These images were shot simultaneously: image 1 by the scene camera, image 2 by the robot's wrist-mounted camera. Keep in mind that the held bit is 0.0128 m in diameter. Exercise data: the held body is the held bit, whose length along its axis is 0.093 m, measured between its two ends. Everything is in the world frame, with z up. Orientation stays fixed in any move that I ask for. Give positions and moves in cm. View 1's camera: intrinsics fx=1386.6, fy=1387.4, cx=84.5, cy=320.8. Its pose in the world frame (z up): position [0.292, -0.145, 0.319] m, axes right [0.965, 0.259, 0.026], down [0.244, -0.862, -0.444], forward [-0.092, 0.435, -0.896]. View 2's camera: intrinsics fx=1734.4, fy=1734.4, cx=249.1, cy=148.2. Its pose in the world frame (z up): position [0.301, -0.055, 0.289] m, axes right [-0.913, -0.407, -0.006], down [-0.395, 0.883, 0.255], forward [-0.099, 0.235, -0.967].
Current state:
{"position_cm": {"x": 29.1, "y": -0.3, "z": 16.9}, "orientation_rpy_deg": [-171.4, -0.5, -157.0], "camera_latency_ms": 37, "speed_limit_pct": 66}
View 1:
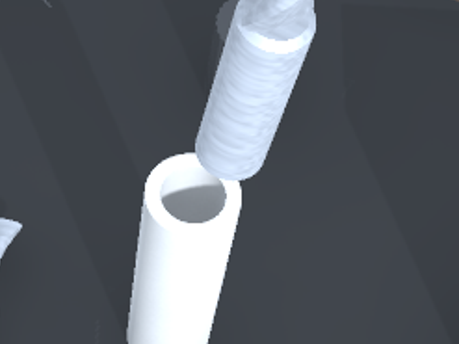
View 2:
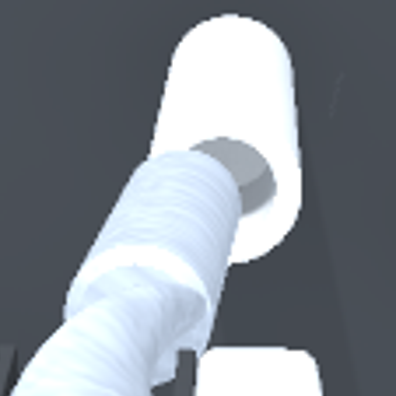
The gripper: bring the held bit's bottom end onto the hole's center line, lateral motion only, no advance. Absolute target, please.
{"x": 28.6, "y": -0.1, "z": 16.9}
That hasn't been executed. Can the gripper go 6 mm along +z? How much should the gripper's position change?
{"x": 0.0, "y": 0.0, "z": 0.6}
